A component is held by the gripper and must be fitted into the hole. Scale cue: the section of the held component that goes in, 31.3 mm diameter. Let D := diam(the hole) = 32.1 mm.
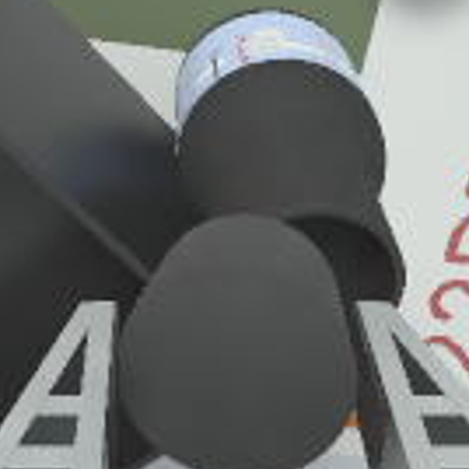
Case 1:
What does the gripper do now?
Swing the component's rear end 6° to the right and 12° further from the camera, pivoting on its leading end. Move the component 11.9 mm to the right and 17.7 mm further from the camera. Then push it straight in.
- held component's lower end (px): (245, 299)
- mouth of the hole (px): (312, 286)
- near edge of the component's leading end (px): (230, 215)
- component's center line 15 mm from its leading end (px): (238, 345)
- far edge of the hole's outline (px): (323, 351)
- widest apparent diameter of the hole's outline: 168 px
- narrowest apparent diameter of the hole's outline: 135 px
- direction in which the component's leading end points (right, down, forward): [0.15, -0.25, 0.96]
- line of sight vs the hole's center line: 37°
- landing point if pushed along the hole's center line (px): (235, 220)
